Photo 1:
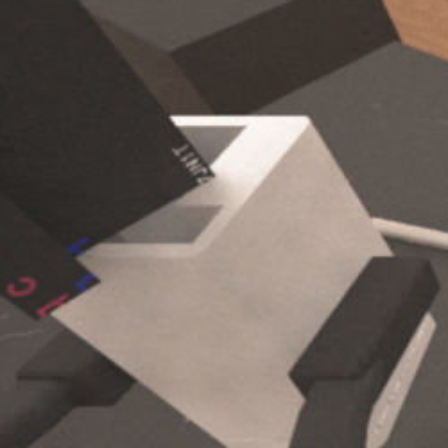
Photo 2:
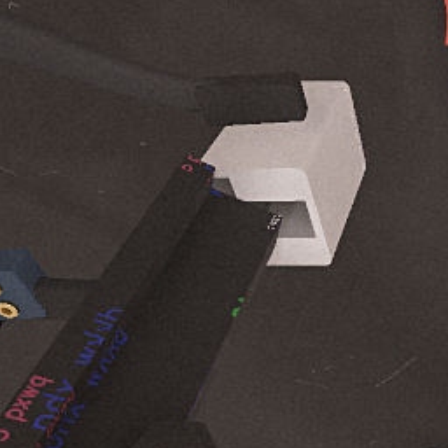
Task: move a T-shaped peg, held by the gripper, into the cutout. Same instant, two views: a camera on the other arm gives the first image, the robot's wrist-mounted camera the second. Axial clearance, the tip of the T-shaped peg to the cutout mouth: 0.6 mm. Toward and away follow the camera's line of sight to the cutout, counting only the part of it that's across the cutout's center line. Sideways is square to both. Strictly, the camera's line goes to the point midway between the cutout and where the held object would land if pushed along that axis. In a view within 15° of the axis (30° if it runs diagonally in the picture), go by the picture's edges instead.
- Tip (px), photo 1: x=96, y=215
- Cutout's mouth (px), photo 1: x=158, y=178
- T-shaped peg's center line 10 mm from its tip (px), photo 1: x=27, y=148
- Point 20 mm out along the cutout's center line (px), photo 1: x=25, y=30
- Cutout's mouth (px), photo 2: x=265, y=220
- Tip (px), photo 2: x=231, y=213
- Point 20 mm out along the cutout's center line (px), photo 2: x=238, y=271
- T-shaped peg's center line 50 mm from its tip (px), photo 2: x=143, y=370
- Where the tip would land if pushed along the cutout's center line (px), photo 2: x=232, y=212
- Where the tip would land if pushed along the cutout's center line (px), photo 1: x=99, y=219
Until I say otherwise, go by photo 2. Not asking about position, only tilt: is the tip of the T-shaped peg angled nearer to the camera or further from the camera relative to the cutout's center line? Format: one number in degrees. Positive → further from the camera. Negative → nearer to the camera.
-2
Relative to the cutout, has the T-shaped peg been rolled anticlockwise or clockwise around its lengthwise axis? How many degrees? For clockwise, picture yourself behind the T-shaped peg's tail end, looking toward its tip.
Clockwise, 29 degrees
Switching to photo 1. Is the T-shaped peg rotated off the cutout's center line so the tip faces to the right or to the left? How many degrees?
Left, 1 degree
